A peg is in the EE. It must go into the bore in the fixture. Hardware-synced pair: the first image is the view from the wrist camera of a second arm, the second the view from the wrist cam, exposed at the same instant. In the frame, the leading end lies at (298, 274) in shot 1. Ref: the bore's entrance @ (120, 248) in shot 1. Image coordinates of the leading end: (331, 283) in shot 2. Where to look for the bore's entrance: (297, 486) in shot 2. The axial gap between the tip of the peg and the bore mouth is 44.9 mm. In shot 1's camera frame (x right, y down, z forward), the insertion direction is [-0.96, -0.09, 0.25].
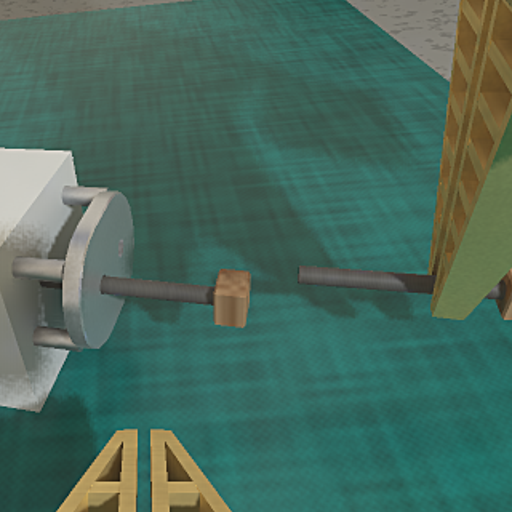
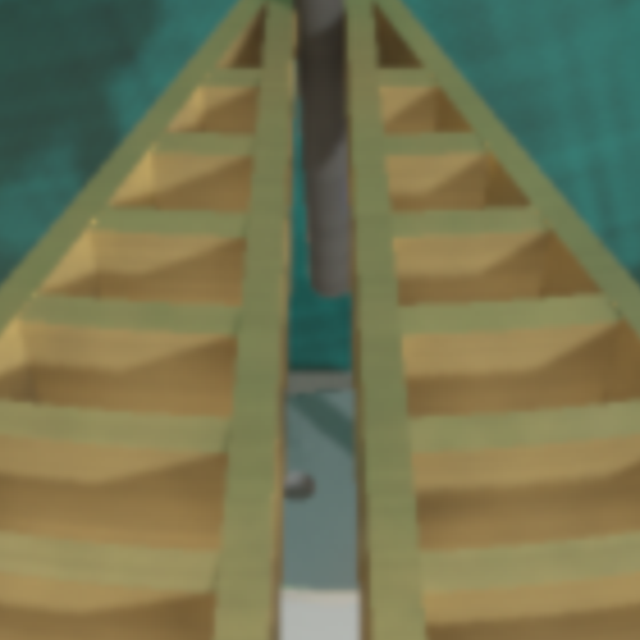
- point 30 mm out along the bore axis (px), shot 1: (236, 257)
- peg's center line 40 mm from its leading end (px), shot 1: (486, 288)
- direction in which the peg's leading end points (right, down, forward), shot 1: [-0.97, -0.08, 0.22]
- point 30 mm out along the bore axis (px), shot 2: (293, 364)
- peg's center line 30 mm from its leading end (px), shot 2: (321, 63)
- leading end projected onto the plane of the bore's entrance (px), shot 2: (328, 485)
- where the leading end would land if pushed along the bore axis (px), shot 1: (116, 258)
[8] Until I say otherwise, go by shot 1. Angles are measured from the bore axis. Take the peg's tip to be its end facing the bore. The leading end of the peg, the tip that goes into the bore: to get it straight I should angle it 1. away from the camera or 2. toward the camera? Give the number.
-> 1
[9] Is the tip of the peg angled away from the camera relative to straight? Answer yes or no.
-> no
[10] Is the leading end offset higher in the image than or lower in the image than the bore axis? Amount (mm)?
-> lower, 2.7 mm
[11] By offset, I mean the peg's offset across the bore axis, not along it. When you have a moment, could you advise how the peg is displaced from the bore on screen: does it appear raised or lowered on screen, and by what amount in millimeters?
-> Lowered, 2.7 mm
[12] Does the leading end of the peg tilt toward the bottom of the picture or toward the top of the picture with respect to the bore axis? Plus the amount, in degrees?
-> down, 1°
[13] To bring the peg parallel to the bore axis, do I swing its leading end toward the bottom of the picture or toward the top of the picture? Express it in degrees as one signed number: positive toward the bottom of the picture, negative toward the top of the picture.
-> -1
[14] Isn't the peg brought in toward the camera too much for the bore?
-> Yes
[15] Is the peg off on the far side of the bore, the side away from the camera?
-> No
